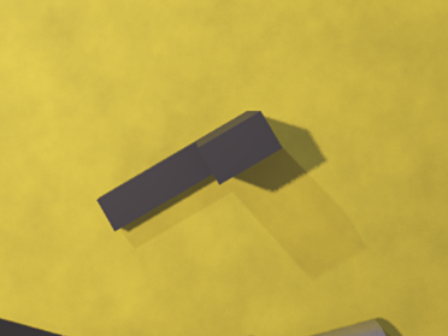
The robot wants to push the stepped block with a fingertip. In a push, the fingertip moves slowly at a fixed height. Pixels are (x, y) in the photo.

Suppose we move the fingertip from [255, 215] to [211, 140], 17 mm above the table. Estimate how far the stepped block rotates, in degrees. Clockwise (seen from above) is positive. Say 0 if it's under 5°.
-10
